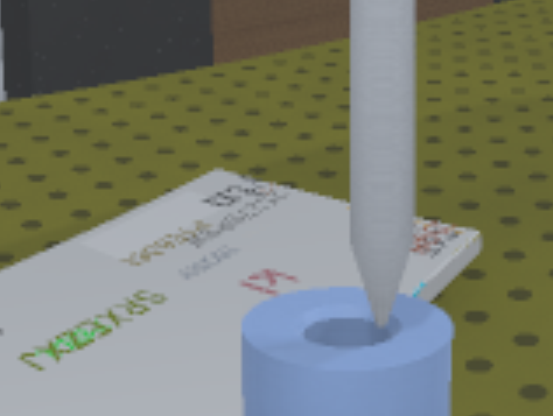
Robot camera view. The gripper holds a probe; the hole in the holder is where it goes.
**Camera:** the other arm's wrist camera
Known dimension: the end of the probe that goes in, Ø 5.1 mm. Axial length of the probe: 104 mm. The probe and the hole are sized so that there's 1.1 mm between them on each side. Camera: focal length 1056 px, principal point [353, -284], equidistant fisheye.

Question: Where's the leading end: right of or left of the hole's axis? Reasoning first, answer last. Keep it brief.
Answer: Leading end at [381, 325], hole at [347, 325]
Gap along the axis ≈ 1.1 mm
Pushed straight in, it lands at [381, 336]
Its miss has a component of 34.1 px right
Scale that way ≈ 12.14 px/mm
Offset = 34.1 / 12.14 = 2.8 mm
Final answer: right

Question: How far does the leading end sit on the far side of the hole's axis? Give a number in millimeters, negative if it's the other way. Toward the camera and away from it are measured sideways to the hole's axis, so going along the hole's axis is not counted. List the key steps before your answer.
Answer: Leading end at [381, 325], hole at [347, 325]
Gap along the axis ≈ 1.1 mm
Pushed straight in, it lands at [381, 336]
Its miss has a component of 10.7 px towards the camera
Scale that way ≈ 4.83 px/mm
Offset = 10.7 / 4.83 = 2.2 mm
Final answer: -2.2

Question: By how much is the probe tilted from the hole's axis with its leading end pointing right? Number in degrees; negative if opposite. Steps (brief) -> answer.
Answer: Leading end at [381, 325]
20 mm back along its center line: [382, 95]
If it were straight, that would be at [385, 96]
The difference has a component of 3.1 px left
At about 12.78 px/mm, that's 3.1 / 12.78 = 0.2 mm
Its rear end leans asin(0.2 / 20) = 1° that way, so its leading end points right
Final answer: +1
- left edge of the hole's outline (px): [303, 324]
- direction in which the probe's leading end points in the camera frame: [0.00, 0.99, -0.16]
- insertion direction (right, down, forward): [-0.01, 0.99, -0.15]
